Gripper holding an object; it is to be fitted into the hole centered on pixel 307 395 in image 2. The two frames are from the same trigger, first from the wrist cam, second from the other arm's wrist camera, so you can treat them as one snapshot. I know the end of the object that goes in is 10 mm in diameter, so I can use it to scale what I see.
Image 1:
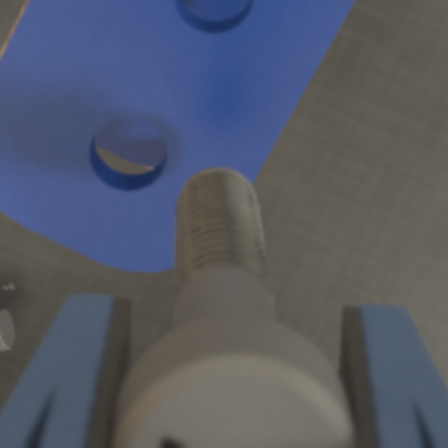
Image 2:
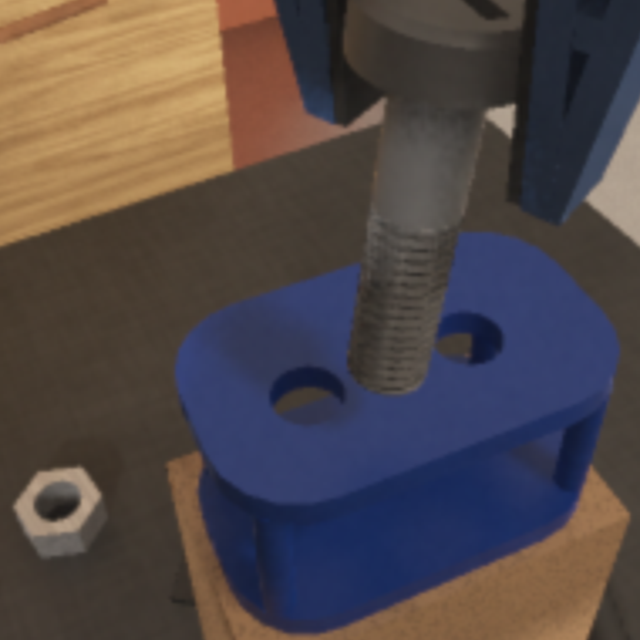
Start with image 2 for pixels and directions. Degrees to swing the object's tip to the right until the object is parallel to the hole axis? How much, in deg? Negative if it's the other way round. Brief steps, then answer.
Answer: Tip at [386, 367]
30 mm back along its center line: [425, 160]
If it were straight, that would be at [393, 164]
The difference has a component of 32.6 px to the right
At about 10.14 px/mm, that's 32.6 / 10.14 = 3.2 mm
Its rear end leans asin(3.2 / 30) = 6° that way, so its tip points to the left
Final answer: 6
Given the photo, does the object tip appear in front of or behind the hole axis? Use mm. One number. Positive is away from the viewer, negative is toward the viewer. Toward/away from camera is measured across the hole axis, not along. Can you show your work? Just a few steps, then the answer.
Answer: Image 2: tip at [386, 367], hole at [307, 395]
Image 1: tip at [216, 205], hole at [128, 154]
Let g be the gap along the axis, d the offset away from image 2's camera, and s the offset to the right in image 2
s ≈ 10.0 mm
In image 2 it looks 2.9 mm out along the axis: 0.64 g + 0.77 d - 0.05 s = 2.9
In image 1 it looks 3.1 mm out along the axis: 0.46 g - 0.54 d - 0.7 s = 3.1
Solving: g = 13.7 mm, d = -7.0 mm
Final answer: -7.0
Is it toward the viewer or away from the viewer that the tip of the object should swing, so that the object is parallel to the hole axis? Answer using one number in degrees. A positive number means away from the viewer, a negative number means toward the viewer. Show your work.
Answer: Tip at [386, 367]
30 mm back along its center line: [425, 160]
If it were straight, that would be at [393, 164]
The difference has a component of 5.7 px away from the viewer
At about 6.05 px/mm, that's 5.7 / 6.05 = 0.9 mm
Its rear end leans asin(0.9 / 30) = 2° that way, so its tip points toward the viewer
Final answer: 2
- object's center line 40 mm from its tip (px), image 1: [230, 414]
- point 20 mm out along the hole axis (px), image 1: [107, 237]
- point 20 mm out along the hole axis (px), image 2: [302, 288]
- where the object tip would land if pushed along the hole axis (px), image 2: [383, 437]
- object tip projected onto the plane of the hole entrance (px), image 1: [220, 151]
